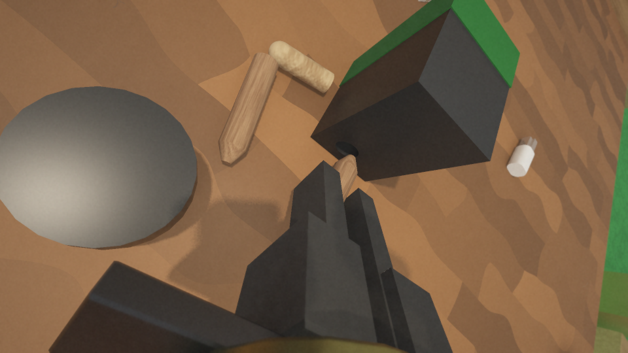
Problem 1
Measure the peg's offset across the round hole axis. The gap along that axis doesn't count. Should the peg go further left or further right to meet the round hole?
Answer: left

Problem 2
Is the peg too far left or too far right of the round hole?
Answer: right
